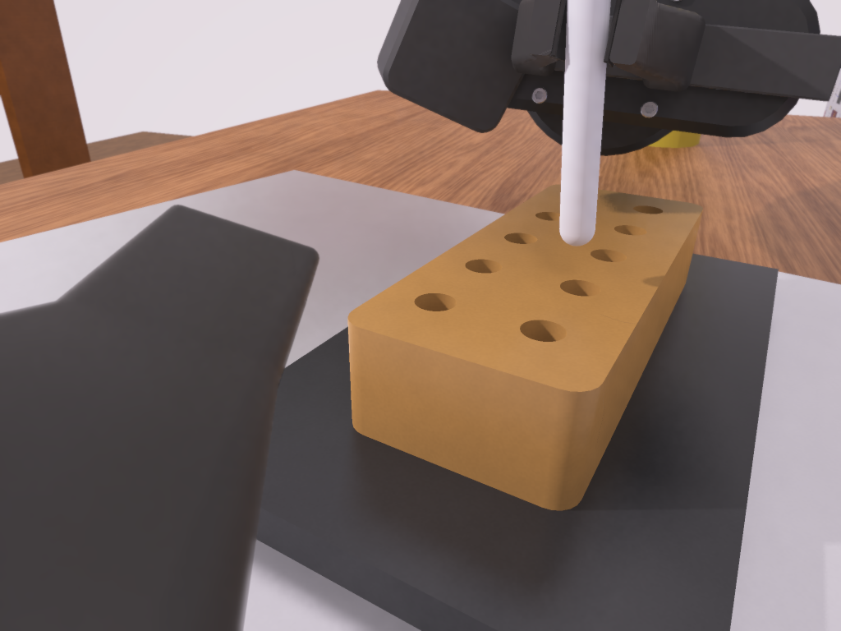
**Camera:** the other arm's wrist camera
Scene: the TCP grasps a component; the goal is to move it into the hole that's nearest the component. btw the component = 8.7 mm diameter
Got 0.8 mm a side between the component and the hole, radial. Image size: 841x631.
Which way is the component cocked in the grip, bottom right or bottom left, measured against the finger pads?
Right

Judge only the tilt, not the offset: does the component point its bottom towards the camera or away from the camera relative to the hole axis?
Away

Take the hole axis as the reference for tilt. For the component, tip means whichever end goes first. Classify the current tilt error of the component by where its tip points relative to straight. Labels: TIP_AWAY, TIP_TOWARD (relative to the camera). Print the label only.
TIP_AWAY

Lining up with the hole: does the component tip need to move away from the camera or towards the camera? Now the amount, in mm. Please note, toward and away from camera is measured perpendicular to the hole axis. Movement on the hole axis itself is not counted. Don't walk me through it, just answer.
Towards, 3 mm

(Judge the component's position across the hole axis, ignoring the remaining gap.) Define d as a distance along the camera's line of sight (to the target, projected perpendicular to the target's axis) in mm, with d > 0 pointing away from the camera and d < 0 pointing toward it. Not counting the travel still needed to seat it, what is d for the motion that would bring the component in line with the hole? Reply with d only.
-3

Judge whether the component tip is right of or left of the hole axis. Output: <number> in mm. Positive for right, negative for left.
-2

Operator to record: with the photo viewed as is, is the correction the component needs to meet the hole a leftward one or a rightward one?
Rightward

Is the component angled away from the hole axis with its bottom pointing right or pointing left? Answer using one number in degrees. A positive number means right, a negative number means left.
4

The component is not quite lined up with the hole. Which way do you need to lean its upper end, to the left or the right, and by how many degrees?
To the right, 4°
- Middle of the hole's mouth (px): (580, 287)
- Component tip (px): (576, 244)
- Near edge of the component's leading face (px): (576, 247)
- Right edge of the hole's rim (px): (600, 290)
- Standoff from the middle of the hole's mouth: 11 mm
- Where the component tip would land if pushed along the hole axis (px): (571, 282)
